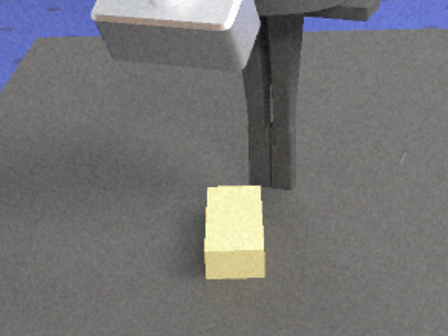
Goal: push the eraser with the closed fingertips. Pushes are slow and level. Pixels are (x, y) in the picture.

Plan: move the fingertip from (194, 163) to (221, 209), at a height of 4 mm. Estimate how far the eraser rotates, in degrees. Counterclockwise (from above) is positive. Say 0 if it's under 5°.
0

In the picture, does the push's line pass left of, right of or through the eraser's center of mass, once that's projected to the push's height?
Through it

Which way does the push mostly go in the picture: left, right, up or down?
down
